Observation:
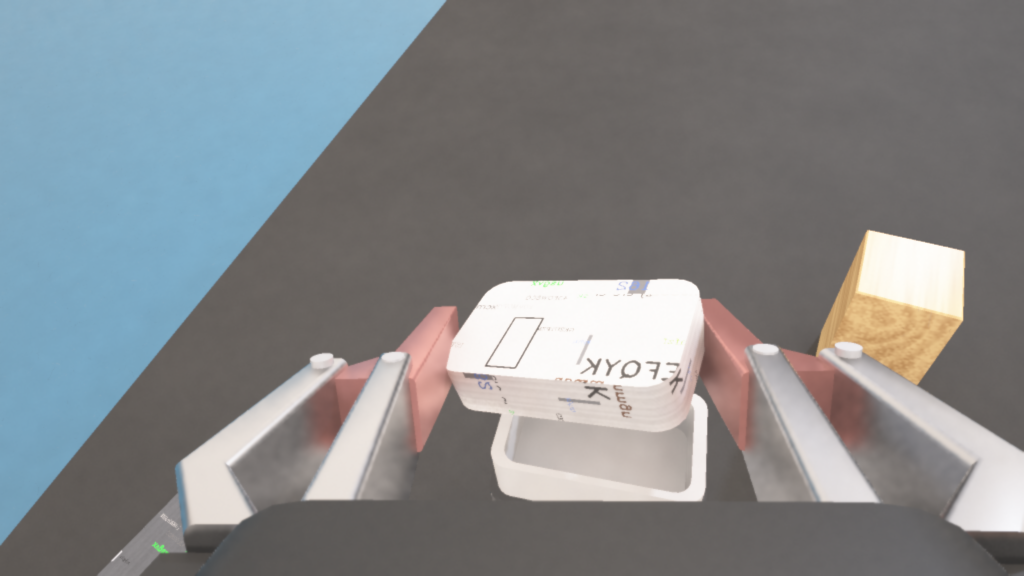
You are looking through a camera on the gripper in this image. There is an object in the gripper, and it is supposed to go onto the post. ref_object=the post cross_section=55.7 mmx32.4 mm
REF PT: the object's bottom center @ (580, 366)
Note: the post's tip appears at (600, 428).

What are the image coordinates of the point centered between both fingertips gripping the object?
(572, 332)

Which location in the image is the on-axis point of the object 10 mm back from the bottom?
(570, 337)

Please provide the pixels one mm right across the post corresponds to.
3.7

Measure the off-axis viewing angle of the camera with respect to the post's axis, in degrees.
30.4°

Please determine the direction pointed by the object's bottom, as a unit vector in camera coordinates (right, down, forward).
[0.31, 0.79, 0.52]

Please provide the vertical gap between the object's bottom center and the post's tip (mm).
19.6 mm

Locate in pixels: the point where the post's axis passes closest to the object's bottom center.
(601, 388)

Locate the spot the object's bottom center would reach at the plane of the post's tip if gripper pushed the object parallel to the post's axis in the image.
(580, 408)

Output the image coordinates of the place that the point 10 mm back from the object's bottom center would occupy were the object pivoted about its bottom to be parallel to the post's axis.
(579, 342)

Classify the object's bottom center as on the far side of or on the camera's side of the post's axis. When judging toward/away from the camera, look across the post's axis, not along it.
Far side

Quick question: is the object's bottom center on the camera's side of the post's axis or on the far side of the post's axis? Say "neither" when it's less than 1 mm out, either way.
Far side

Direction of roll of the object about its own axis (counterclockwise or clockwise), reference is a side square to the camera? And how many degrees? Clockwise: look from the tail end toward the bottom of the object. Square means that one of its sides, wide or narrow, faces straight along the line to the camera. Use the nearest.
Clockwise, 32.1°

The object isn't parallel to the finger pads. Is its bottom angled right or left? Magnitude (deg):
Right, 13.5°

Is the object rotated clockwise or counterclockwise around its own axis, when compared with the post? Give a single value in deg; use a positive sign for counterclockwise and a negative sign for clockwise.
-8.2

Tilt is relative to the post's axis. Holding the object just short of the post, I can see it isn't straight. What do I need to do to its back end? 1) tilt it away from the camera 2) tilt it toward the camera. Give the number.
2

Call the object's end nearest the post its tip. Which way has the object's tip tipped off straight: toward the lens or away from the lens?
Toward the lens, by 11.0°.

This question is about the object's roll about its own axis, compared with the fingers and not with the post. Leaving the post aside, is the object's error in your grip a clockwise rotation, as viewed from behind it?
Yes

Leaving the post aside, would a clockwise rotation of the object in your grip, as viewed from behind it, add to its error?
Yes

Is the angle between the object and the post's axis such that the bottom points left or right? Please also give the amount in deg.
Right, 14.3°

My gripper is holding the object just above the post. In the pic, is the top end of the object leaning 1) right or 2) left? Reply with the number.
2
